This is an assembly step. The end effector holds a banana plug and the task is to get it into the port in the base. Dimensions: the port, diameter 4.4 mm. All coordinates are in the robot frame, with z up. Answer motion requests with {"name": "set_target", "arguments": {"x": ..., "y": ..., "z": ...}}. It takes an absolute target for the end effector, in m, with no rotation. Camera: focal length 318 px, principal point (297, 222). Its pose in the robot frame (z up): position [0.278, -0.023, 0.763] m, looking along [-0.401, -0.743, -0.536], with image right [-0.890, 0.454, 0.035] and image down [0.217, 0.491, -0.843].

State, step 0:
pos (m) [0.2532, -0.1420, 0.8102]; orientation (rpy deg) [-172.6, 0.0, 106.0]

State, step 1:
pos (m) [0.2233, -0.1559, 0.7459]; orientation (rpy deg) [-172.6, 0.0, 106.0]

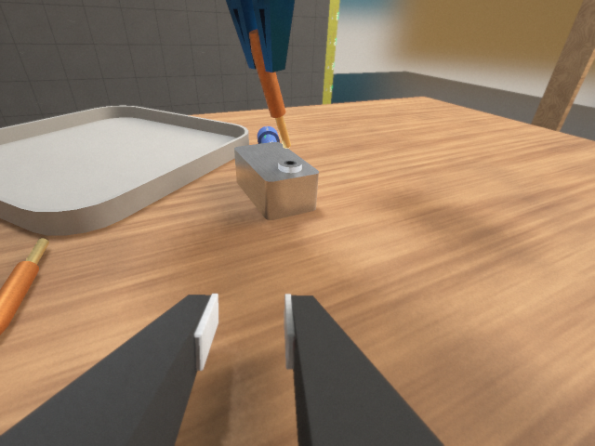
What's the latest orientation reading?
[-172.6, 0.0, 106.0]
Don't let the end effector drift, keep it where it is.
{"name": "set_target", "arguments": {"x": 0.2233, "y": -0.1559, "z": 0.7459}}
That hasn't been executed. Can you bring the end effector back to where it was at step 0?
{"name": "set_target", "arguments": {"x": 0.2532, "y": -0.1420, "z": 0.8102}}
